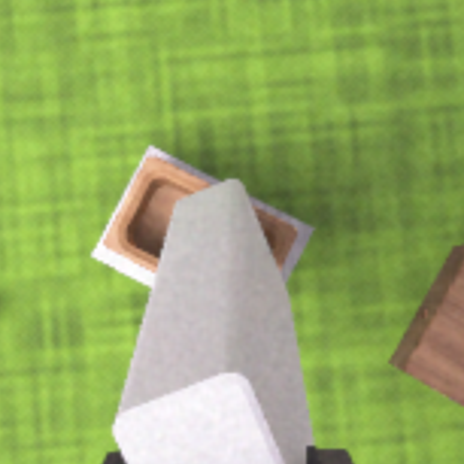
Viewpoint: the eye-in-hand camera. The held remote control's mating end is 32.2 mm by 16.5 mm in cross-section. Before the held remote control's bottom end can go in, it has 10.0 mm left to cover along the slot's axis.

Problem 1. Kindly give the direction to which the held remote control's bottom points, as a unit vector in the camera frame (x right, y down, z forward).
[0.01, -0.19, 0.98]
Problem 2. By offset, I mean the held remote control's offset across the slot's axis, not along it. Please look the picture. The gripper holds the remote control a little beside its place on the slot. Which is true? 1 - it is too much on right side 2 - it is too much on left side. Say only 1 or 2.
1
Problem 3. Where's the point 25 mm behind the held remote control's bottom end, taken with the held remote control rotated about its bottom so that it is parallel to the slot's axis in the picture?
(233, 248)
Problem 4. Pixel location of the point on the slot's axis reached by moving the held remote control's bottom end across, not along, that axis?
(199, 235)
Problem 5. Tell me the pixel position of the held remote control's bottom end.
(232, 252)
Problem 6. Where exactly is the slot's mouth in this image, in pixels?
(200, 237)
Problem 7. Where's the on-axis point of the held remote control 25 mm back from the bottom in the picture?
(231, 283)
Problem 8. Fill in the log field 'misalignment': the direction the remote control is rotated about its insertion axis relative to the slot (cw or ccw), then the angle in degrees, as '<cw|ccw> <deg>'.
cw 41
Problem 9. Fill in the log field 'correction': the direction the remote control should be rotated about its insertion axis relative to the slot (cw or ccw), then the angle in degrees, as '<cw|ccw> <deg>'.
ccw 41
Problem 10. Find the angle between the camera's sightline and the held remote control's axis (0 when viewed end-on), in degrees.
15
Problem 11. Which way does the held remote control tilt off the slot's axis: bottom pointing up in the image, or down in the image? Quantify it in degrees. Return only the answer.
16 degrees up
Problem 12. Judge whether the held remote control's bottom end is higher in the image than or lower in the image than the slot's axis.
lower
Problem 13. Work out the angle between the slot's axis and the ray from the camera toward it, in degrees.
3
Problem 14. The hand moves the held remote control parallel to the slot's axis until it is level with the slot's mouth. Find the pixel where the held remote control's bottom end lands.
(232, 253)
